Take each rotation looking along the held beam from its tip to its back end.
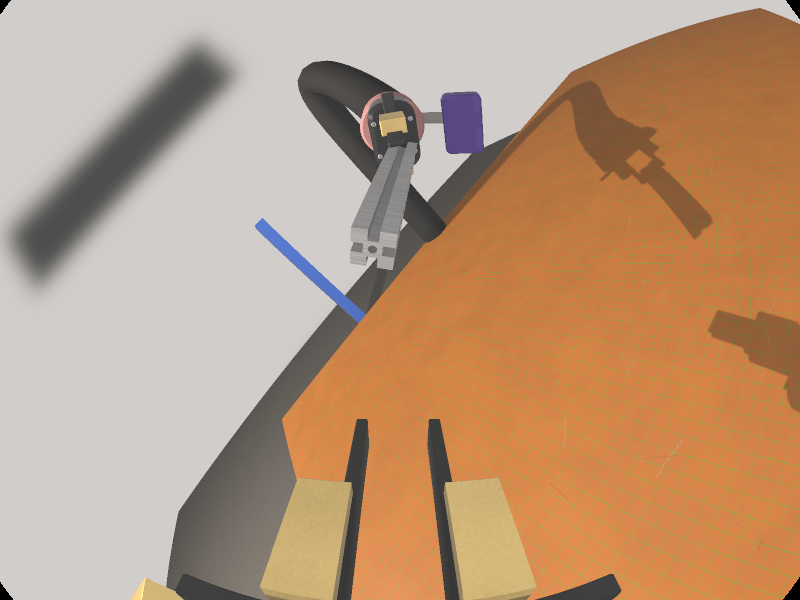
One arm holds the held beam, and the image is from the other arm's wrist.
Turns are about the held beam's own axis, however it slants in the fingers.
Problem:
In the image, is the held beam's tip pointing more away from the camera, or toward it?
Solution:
toward

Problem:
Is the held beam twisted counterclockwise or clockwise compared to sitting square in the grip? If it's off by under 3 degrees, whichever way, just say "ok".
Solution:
clockwise
